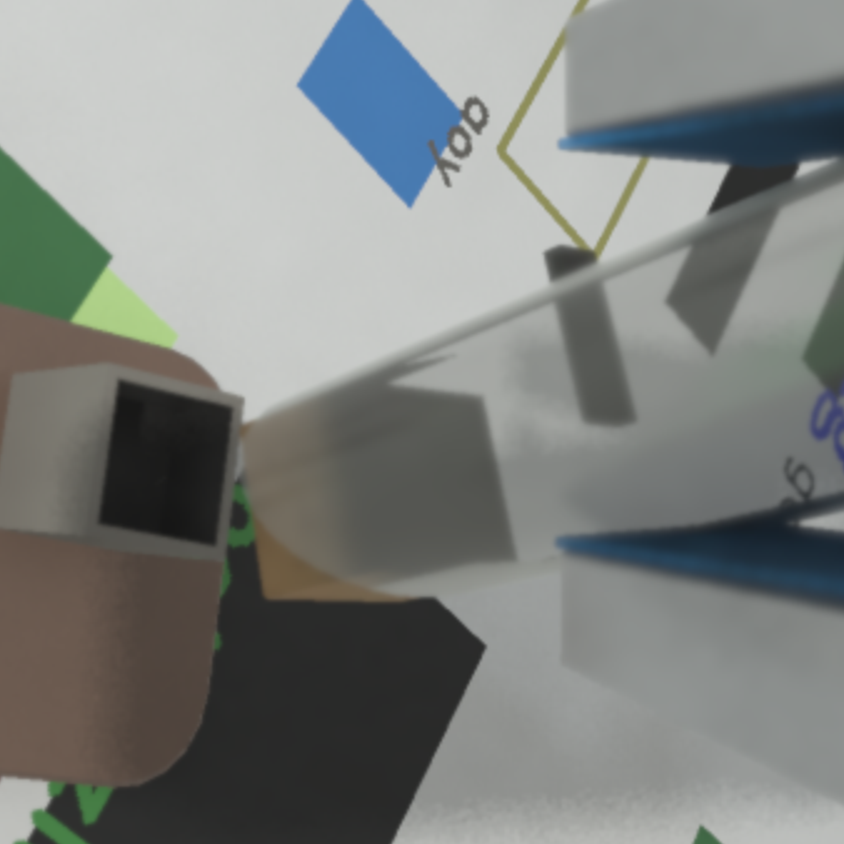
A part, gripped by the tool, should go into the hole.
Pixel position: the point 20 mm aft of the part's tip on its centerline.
(531, 447)
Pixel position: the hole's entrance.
(167, 463)
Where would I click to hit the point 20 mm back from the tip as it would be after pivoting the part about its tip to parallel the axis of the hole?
(533, 526)
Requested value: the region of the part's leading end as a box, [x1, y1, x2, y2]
[239, 431, 388, 599]
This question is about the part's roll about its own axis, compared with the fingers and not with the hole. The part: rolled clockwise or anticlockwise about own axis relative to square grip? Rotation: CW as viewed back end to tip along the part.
clockwise
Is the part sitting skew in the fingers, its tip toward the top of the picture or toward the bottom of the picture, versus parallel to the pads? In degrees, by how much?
19° down
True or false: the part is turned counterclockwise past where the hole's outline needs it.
True
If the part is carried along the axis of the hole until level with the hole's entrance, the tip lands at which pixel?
(143, 507)
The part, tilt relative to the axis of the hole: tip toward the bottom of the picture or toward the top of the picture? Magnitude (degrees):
15° down
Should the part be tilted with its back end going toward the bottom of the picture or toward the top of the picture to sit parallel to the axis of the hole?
down
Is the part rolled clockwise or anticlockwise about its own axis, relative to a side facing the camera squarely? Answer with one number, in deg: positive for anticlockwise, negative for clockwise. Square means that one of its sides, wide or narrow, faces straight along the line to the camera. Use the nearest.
-15
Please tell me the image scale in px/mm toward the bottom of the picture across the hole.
10.7
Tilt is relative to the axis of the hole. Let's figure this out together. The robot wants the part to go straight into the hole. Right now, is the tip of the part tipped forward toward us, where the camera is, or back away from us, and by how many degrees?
Forward toward us, 2 degrees.
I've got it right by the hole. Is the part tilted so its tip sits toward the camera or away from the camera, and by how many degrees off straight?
Tip toward the camera, 2°
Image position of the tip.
(314, 516)
